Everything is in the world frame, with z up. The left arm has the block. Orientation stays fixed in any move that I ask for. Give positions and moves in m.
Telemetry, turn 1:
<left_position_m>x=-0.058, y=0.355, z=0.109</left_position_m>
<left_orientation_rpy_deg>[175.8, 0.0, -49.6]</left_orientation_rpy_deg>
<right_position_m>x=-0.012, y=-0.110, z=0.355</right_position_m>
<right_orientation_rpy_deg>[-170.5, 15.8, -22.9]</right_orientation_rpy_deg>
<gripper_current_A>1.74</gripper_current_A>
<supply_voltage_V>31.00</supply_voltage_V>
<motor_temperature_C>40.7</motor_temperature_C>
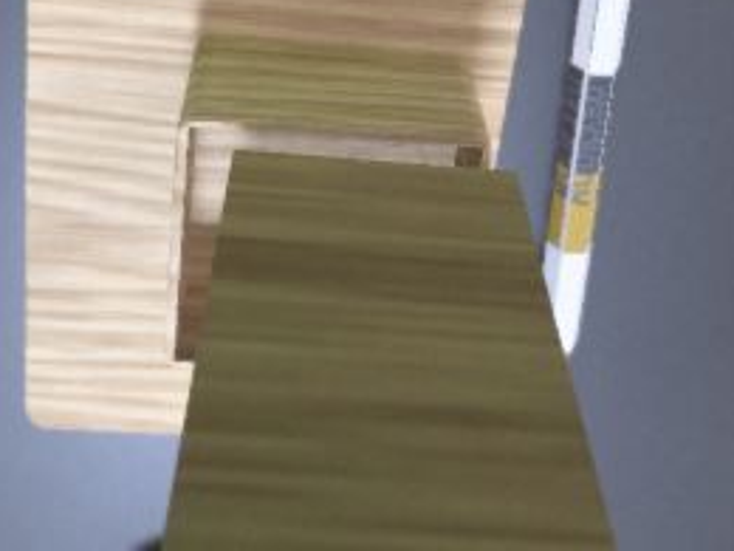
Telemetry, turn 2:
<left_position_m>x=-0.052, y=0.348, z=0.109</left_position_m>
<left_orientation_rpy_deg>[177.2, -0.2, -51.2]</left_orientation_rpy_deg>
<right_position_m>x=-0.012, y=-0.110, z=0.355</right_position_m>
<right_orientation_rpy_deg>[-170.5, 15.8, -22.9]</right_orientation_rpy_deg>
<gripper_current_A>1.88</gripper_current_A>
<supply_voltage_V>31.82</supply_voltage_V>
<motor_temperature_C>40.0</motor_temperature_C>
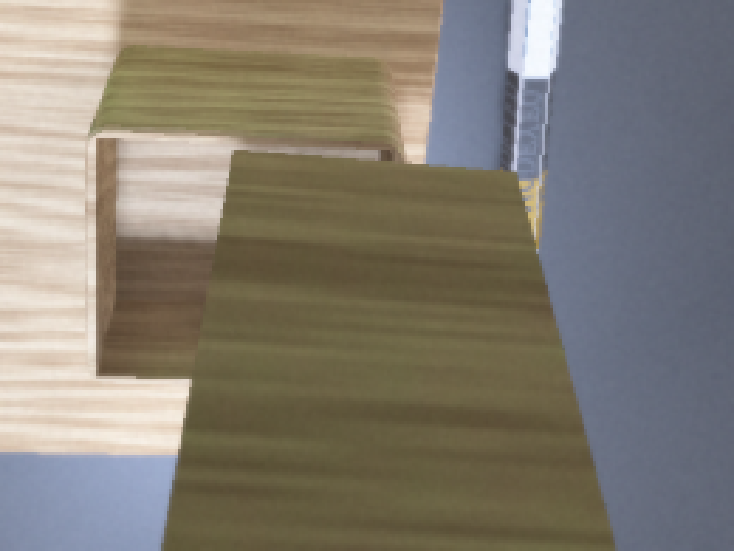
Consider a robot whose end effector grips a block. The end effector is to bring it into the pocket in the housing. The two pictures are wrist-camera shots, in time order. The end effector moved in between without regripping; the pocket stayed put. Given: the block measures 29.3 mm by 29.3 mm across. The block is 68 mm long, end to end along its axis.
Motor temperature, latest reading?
40.0 C
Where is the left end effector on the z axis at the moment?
0.109 m
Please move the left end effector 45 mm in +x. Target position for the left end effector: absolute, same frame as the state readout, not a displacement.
x=-0.007, y=0.348, z=0.109
